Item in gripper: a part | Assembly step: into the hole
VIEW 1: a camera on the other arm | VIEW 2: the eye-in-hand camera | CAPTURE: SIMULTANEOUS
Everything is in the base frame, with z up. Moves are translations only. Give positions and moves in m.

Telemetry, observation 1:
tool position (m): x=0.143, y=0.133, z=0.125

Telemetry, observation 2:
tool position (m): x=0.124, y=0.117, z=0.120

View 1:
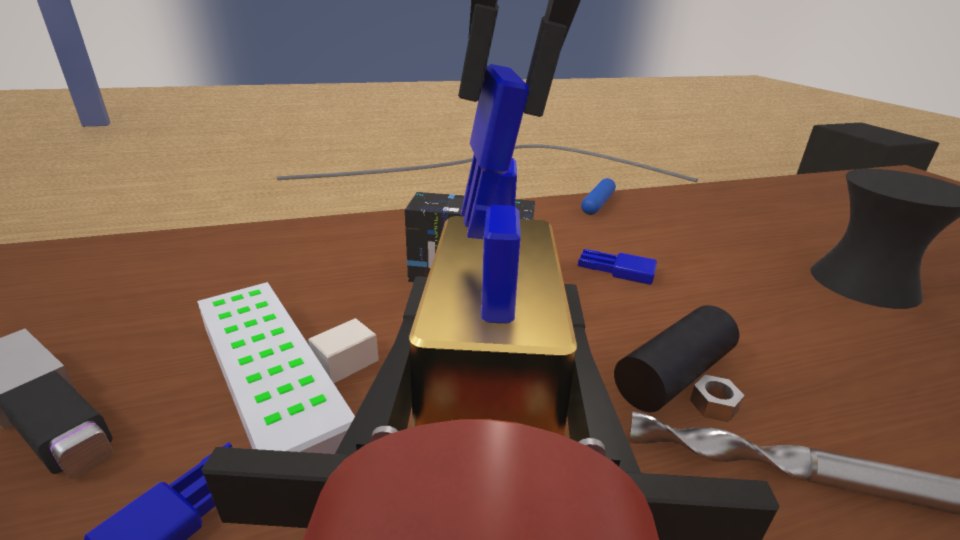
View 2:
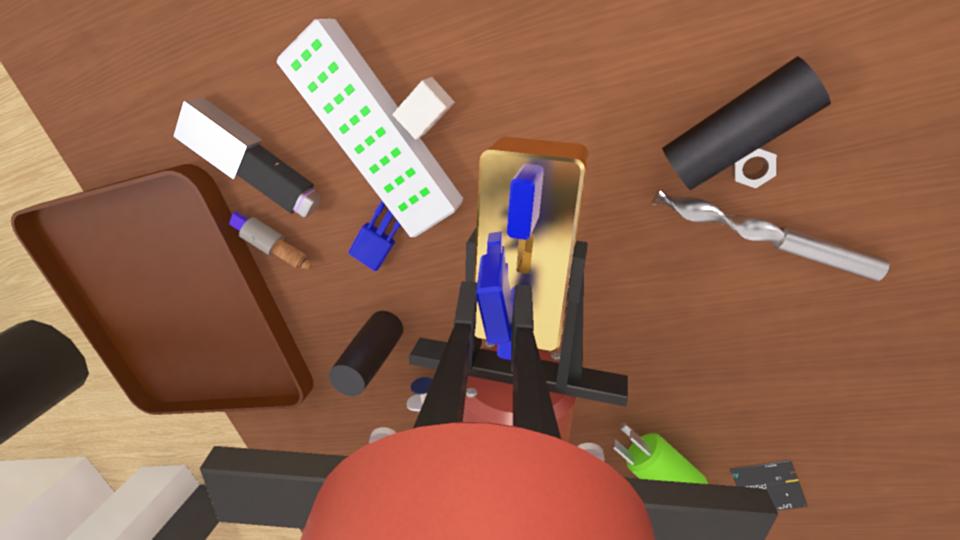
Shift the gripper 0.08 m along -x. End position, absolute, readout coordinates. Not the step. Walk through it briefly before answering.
Now at x=0.124, y=0.117, z=0.120
Move by x=-0.080, y=0.000, z=0.000
x: 0.124 - 0.080 = 0.044
y: 0.117 + 0.000 = 0.117
z: 0.120 + 0.000 = 0.120
So: x=0.044, y=0.117, z=0.120
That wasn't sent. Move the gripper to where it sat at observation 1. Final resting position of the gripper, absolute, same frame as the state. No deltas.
x=0.143, y=0.133, z=0.125
